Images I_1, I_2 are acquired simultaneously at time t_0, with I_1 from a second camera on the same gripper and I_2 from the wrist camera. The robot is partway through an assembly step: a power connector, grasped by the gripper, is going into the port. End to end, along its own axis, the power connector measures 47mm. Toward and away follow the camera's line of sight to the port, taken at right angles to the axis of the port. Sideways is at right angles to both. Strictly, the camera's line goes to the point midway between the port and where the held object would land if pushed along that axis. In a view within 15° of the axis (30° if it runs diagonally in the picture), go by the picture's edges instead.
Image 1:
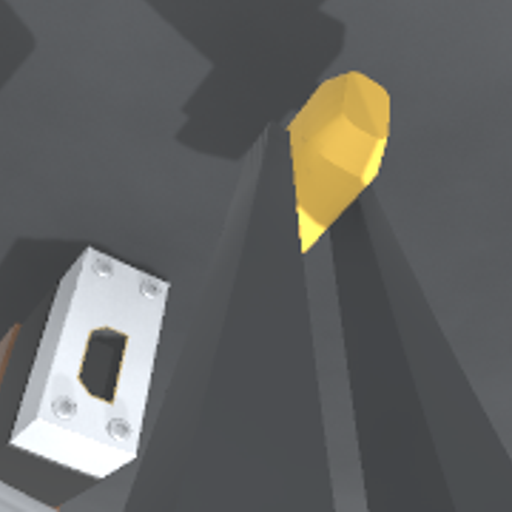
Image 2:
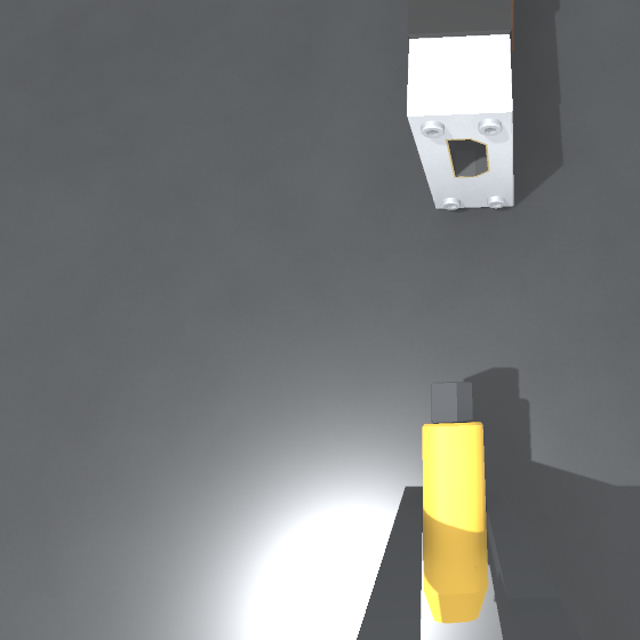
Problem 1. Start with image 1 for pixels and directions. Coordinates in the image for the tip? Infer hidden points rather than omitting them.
(236, 255)

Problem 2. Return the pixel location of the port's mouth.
(102, 361)

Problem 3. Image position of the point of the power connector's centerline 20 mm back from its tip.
(287, 198)

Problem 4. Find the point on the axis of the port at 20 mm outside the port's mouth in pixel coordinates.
(134, 331)

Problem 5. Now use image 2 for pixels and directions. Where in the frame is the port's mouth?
(469, 159)

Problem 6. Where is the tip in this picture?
(450, 384)

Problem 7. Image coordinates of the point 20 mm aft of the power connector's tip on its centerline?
(452, 474)

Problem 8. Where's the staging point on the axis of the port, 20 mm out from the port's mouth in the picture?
(469, 228)

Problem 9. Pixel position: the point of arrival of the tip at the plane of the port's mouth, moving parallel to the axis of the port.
(451, 164)

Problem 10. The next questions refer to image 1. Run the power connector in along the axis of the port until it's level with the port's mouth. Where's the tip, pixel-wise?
(122, 361)

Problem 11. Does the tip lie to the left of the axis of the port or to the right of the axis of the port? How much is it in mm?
3 mm right

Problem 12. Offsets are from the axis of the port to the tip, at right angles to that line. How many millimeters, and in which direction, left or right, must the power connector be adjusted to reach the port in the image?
3 mm, left

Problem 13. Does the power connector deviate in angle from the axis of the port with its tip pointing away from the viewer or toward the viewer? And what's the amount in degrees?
3° toward

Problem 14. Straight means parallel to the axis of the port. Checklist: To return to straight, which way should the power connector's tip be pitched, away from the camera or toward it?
The tip should be pitched 3° away from the camera.

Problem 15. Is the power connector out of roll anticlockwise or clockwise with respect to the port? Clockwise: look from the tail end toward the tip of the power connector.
clockwise

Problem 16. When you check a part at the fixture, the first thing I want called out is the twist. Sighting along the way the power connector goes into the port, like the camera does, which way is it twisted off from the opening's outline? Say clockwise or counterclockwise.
clockwise

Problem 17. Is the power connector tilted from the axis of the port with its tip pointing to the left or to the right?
right

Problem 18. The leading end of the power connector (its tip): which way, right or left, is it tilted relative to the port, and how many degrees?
Right, 3°

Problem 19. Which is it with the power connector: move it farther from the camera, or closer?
Move it closer to the camera, 5 mm.

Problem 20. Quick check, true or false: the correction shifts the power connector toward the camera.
True

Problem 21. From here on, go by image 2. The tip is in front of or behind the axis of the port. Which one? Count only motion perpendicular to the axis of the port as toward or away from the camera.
behind

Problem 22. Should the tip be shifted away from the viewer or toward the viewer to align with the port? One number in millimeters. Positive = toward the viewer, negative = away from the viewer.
3

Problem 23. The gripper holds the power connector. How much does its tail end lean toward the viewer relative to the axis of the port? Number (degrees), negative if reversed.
-4
